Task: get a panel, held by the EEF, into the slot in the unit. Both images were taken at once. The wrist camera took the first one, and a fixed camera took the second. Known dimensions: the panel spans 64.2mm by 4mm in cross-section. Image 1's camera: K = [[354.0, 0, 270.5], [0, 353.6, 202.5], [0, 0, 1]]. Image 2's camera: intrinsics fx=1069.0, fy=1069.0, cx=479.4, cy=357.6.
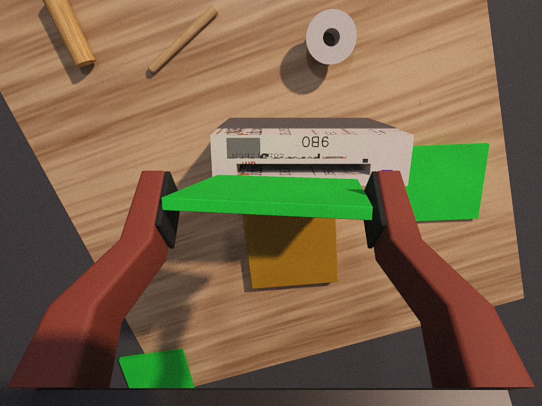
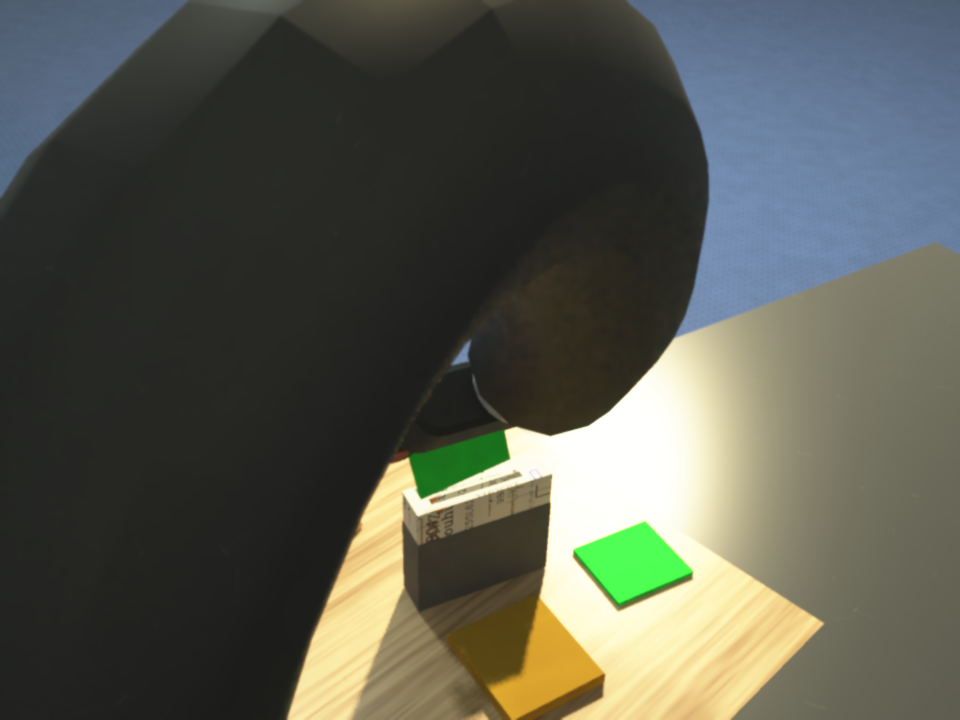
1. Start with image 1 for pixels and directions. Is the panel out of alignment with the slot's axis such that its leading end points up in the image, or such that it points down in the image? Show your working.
Leading end at (285, 180)
50 mm back along its center line: (266, 203)
If it were straight, that would be at (291, 220)
The difference has a component of 16.4 px up in the image
At about 2.89 px/mm, that's 16.4 / 2.89 = 5.7 mm
Its tail end leans asin(5.7 / 50) = 7° that way, so its leading end points down in the image
So: Down

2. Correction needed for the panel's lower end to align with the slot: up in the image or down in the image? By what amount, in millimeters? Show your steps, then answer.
Leading end at (285, 180), slot at (303, 169)
Gap along the axis ≈ 13.4 mm
Pushed straight in, it lands at (284, 173)
Its miss has a component of 4.6 px down in the image
Scale that way ≈ 1.97 px/mm
Offset = 4.6 / 1.97 = 2.3 mm
So: Up, 2.3 mm
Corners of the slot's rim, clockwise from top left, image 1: (236, 163), (371, 163), (369, 175), (236, 175)
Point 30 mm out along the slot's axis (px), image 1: (309, 185)
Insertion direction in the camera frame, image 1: [0.00, -0.32, 0.95]
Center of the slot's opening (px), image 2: (476, 487)
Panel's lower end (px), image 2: (465, 478)
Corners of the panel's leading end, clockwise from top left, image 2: (418, 496), (508, 456), (510, 459), (421, 500)
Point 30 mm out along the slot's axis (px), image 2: (477, 452)
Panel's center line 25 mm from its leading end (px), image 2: (458, 447)
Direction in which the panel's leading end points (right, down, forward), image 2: [0.17, 0.82, 0.54]
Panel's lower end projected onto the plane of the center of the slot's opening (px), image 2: (465, 493)

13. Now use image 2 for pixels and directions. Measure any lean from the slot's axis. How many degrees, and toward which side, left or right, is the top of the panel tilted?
11 degrees, left
